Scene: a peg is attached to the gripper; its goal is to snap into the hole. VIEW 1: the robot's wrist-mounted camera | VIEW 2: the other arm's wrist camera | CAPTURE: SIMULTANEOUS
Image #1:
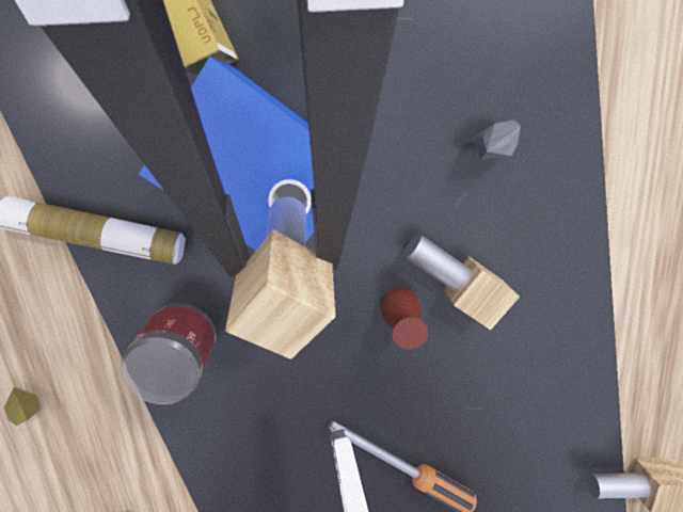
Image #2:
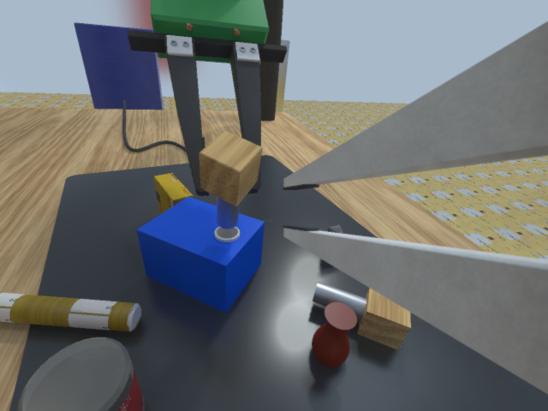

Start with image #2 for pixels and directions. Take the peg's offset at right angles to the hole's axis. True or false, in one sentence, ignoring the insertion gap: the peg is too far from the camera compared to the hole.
False, it is not too far from the camera.

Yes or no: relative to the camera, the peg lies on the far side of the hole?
No

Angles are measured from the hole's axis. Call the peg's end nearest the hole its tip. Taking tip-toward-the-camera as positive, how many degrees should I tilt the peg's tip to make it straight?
19.5 degrees

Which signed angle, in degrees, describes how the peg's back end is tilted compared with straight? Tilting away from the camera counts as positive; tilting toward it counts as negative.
-19.5°

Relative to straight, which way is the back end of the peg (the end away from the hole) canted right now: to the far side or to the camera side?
Camera side

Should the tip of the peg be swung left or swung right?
It should be swung right.

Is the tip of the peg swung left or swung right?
It's swung left.

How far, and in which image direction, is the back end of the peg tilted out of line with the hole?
2.1° to the right
